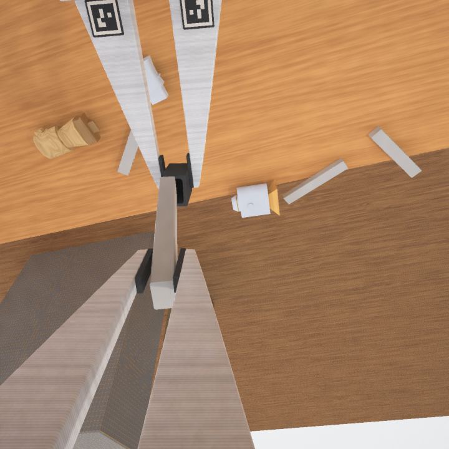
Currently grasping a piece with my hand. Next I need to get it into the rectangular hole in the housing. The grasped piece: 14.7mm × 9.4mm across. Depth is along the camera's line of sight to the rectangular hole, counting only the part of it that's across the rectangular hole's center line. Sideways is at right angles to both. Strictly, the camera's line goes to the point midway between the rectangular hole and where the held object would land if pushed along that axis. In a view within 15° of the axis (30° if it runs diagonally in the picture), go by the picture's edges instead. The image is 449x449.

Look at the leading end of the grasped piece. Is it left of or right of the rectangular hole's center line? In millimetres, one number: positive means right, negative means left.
-4.3
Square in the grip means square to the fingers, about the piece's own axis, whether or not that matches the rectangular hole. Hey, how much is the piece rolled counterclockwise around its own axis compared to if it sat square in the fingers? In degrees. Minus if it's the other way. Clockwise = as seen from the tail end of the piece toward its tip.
-1
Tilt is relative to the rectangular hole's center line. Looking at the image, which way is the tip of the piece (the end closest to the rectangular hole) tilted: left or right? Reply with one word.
left
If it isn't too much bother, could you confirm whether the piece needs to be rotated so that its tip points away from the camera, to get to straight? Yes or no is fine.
Yes
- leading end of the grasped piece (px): (168, 187)
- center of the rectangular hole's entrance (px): (174, 191)
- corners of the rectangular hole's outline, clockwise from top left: (164, 178), (182, 178), (183, 203), (166, 203)
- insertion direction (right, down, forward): [0.00, -0.41, 0.91]
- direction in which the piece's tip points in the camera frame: [-0.13, -0.55, 0.83]
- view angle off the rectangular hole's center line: 20°
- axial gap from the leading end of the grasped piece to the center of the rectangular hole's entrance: 3.0 mm
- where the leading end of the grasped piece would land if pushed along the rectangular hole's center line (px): (169, 186)
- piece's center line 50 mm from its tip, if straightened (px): (151, 218)
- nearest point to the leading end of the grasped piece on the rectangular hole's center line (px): (173, 192)
